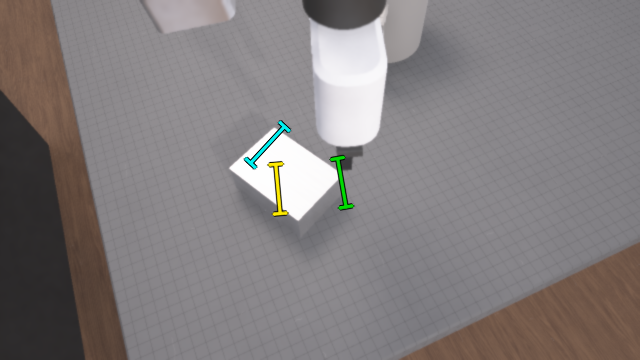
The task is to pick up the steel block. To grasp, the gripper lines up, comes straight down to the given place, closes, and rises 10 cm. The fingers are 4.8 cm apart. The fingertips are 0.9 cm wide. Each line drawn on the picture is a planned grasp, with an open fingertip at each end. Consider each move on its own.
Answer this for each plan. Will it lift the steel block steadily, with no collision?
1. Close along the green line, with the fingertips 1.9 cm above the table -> No
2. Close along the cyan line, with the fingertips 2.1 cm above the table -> No
